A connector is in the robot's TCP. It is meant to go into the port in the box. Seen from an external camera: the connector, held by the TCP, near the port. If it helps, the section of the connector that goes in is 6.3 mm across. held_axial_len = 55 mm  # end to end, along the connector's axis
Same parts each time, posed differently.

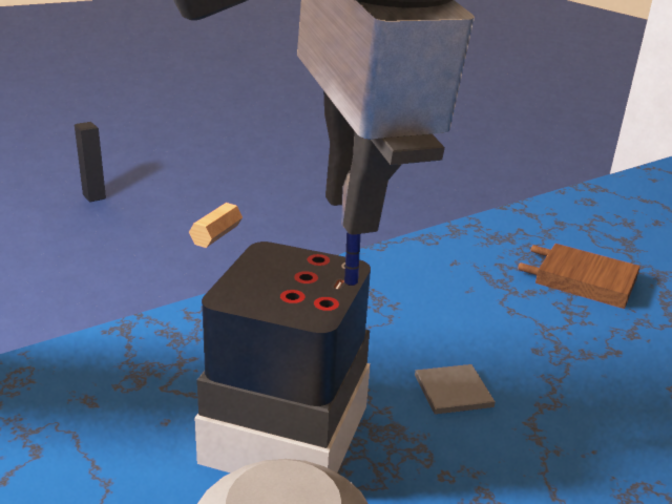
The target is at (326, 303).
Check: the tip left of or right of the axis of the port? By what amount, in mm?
right, 10.8 mm
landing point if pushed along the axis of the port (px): (349, 300)

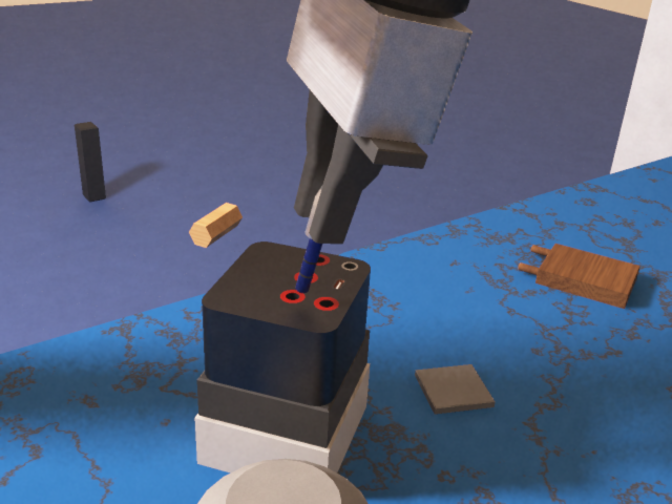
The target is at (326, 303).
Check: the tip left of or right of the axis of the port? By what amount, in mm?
left, 11.8 mm
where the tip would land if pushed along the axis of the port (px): (301, 302)
